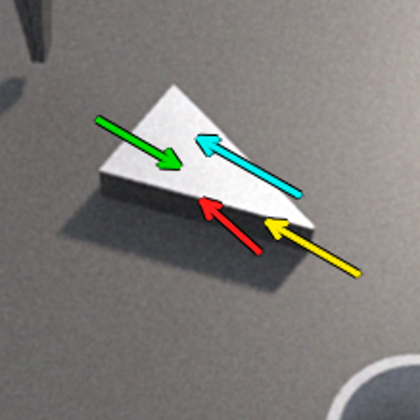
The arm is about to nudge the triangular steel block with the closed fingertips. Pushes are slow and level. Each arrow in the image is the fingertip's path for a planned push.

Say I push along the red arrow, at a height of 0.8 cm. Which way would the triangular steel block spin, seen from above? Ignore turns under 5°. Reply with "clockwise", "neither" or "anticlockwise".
anticlockwise
